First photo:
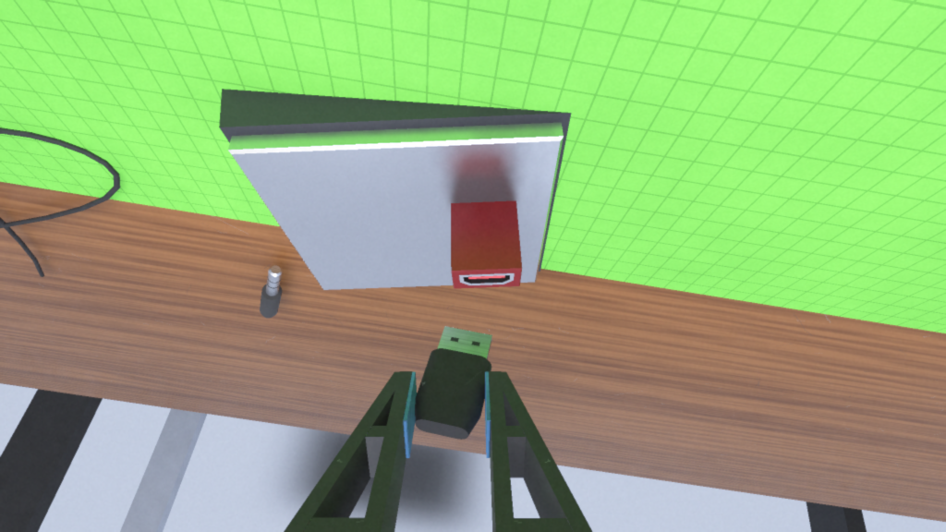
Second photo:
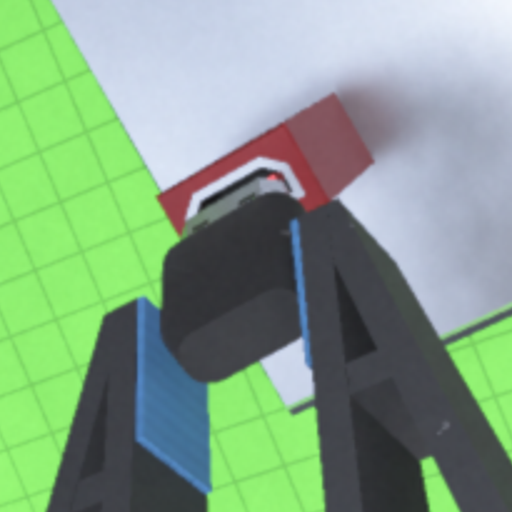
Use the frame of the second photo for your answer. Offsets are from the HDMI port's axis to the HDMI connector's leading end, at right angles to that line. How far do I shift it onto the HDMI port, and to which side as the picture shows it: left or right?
5 mm to the left

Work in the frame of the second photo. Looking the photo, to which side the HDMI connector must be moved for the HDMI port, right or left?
Left

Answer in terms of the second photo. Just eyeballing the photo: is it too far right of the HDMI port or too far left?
It's too far right.

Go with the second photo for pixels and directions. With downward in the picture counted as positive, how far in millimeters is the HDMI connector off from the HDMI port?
-3 mm

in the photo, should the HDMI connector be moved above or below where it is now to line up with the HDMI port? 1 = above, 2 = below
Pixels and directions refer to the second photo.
2

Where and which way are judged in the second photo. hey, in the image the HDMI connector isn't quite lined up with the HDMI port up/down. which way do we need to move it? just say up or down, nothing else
down

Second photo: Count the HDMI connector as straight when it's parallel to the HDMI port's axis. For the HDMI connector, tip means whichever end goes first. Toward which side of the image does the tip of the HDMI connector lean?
Left

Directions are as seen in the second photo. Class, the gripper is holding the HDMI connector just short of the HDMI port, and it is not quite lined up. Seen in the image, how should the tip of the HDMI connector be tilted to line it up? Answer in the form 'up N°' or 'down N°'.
down 8°

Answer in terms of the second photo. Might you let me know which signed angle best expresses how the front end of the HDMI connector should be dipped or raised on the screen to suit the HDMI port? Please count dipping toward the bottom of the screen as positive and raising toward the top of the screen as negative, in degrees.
+8°
